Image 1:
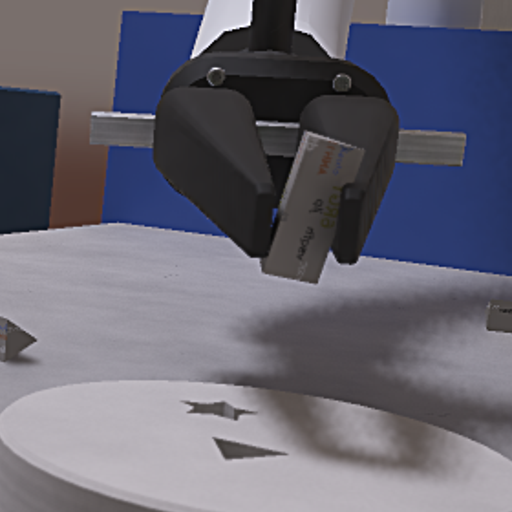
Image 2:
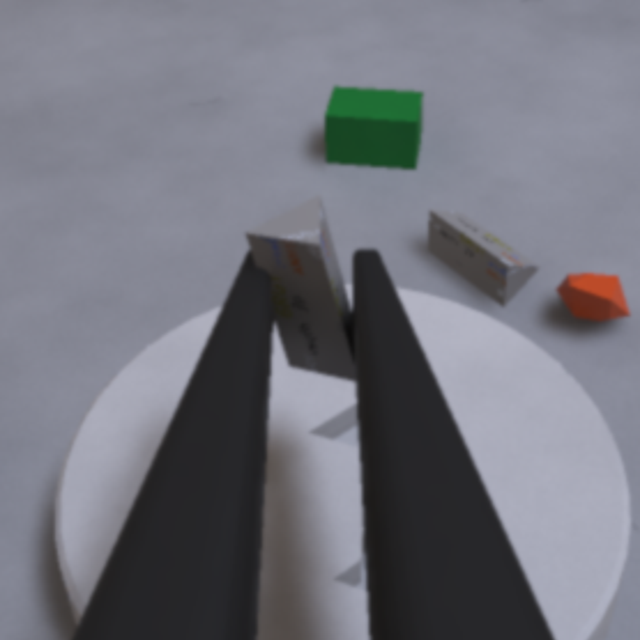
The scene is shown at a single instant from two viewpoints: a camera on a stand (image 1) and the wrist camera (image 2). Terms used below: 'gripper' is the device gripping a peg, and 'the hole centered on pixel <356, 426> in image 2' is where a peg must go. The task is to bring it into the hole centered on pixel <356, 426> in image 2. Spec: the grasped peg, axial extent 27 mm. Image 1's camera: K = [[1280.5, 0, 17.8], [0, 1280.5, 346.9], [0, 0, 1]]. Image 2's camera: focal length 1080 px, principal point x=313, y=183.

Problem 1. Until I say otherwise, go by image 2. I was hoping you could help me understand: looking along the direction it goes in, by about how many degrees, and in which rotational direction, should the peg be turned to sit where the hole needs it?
7.4° counterclockwise
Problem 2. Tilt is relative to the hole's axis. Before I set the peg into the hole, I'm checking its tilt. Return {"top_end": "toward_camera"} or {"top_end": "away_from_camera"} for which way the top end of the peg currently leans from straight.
{"top_end": "away_from_camera"}
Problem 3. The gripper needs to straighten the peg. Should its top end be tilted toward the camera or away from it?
toward
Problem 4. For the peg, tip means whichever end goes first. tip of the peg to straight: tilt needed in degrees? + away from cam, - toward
+3.2°
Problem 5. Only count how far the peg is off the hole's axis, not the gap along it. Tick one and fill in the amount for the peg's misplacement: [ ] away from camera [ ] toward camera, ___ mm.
Toward camera, 14 mm
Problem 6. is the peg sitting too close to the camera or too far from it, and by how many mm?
too close to the camera, 14 mm
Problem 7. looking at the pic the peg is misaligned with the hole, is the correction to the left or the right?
to the right
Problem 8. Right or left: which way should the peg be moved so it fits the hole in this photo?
right
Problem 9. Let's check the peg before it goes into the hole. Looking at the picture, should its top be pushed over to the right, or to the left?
Right
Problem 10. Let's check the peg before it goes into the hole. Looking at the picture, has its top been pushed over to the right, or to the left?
Left
